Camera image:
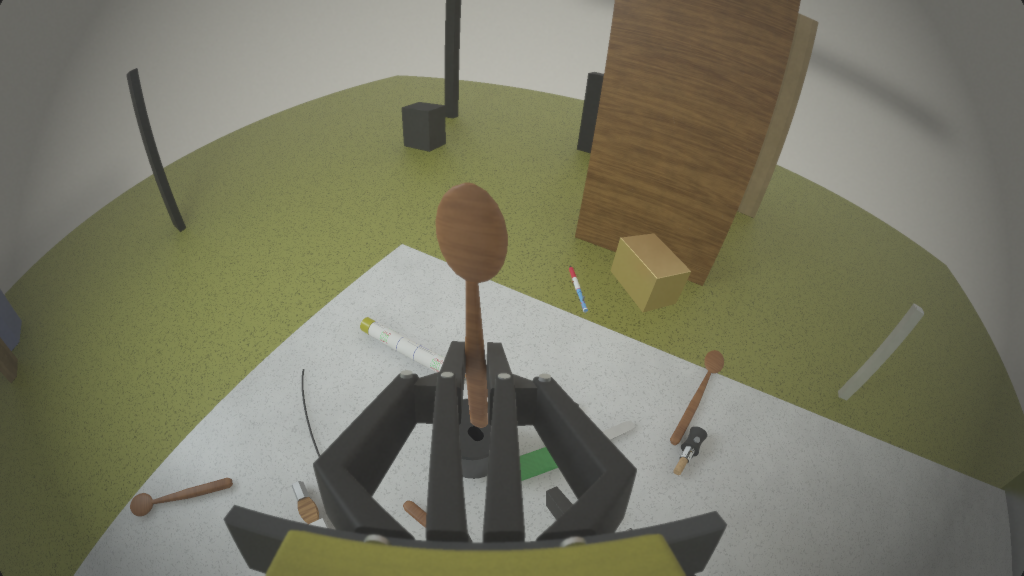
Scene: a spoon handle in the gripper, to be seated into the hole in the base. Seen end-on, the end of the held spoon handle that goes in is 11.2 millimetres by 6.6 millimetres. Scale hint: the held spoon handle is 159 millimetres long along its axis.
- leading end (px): (479, 424)
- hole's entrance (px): (475, 433)
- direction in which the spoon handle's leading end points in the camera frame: [-0.04, 0.75, 0.66]
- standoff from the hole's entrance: 62.3 mm
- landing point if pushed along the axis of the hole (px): (480, 458)
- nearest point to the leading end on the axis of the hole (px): (474, 394)
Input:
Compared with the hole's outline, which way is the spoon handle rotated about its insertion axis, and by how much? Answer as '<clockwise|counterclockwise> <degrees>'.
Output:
counterclockwise 30
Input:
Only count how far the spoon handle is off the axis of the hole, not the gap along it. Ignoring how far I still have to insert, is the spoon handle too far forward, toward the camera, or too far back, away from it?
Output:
It's too far forward.
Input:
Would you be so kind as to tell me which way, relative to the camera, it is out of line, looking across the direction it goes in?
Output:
Toward the camera
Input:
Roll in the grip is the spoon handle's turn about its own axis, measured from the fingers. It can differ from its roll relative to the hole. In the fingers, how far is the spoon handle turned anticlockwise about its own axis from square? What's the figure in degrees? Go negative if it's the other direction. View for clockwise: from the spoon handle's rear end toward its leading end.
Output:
-20
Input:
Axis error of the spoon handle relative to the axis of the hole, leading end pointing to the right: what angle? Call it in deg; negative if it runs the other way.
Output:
+1
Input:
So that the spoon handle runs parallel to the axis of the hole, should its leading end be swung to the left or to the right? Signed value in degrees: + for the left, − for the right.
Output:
+1
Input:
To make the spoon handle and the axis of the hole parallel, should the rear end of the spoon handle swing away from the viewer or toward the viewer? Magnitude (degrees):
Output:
toward, 1°
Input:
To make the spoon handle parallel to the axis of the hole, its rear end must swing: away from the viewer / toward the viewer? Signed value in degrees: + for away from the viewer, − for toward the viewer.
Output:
-1
